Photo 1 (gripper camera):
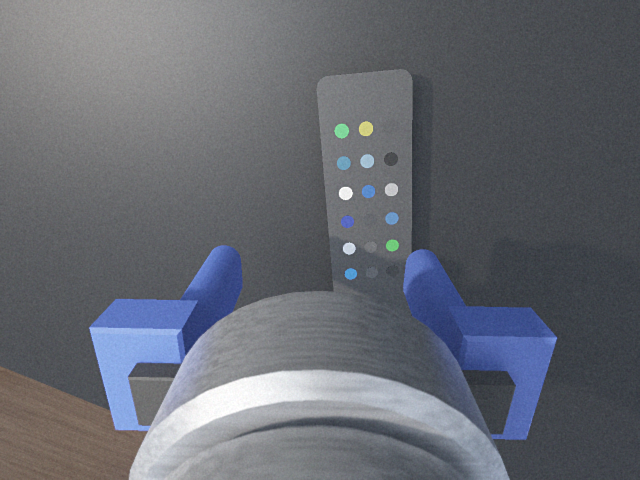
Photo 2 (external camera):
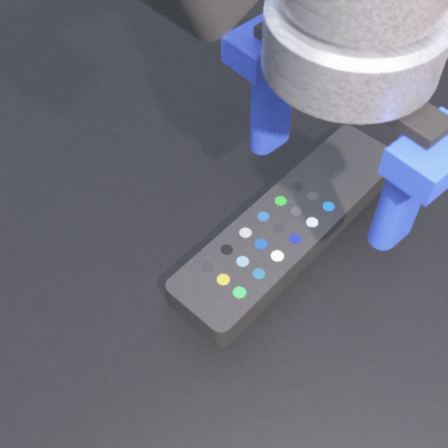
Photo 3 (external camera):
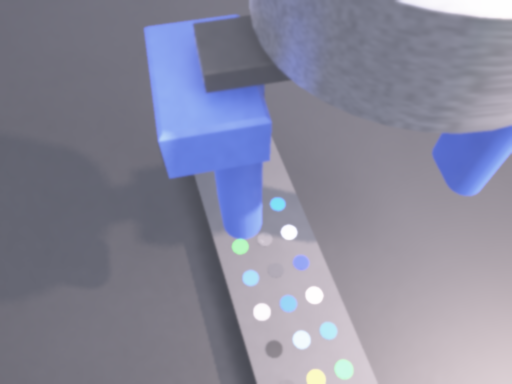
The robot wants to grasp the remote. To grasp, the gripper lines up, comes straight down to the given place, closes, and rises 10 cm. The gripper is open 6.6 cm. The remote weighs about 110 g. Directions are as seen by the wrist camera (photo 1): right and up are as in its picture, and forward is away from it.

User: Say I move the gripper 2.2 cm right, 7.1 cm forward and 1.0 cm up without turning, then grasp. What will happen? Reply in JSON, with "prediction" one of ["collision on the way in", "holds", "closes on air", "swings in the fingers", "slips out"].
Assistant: {"prediction": "holds"}

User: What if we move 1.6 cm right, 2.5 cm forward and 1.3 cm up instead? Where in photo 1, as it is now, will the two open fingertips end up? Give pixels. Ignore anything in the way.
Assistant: (286, 239) and (426, 242)

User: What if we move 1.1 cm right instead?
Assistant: (270, 270) and (431, 273)

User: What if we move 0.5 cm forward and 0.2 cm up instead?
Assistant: (244, 264) and (401, 267)

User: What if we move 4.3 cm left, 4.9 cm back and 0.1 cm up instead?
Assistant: (58, 279) and (289, 284)
